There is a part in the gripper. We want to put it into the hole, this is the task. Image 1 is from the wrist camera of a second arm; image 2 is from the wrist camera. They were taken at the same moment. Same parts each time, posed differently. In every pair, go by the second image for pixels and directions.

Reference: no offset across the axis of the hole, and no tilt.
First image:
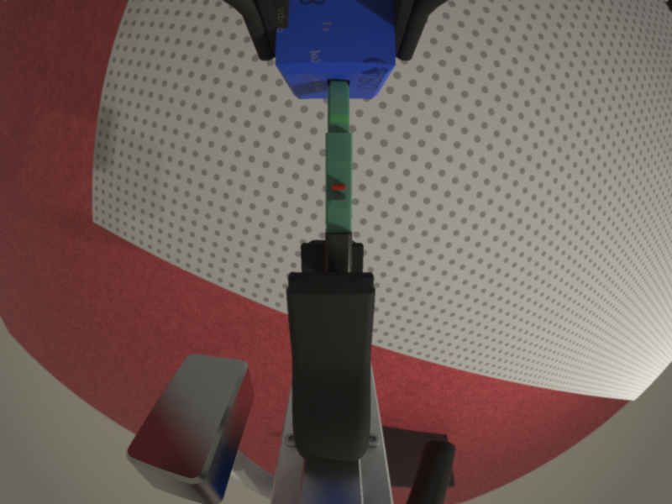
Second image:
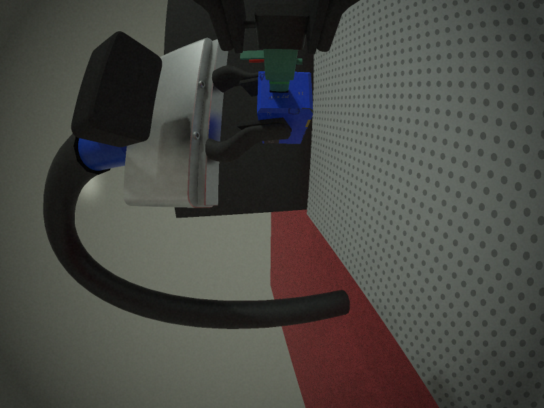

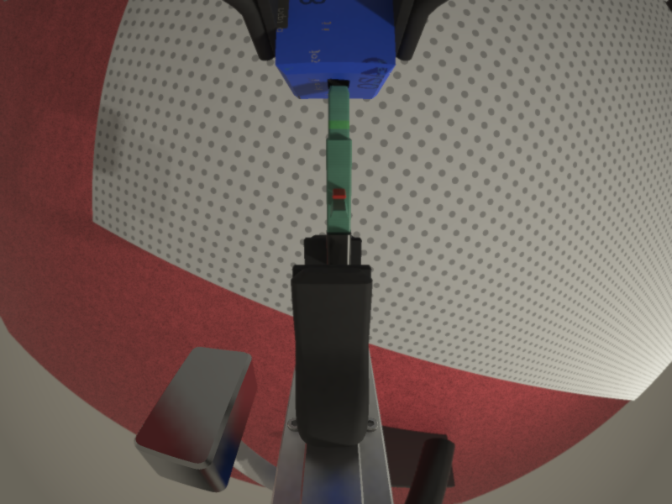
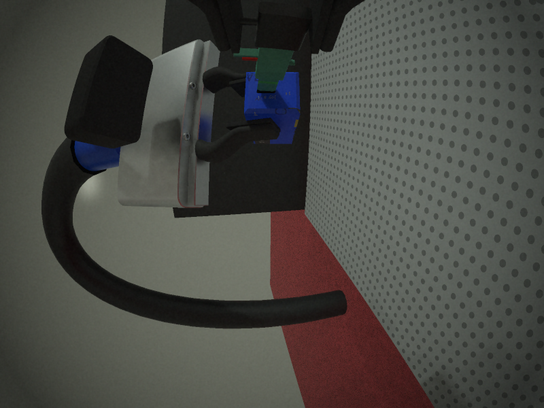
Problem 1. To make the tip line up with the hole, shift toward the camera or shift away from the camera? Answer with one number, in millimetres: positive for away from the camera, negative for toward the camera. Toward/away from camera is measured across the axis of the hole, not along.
0
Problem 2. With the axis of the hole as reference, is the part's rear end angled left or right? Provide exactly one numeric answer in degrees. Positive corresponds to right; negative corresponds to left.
+8
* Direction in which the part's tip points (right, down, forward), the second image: [-0.14, 0.01, 0.99]
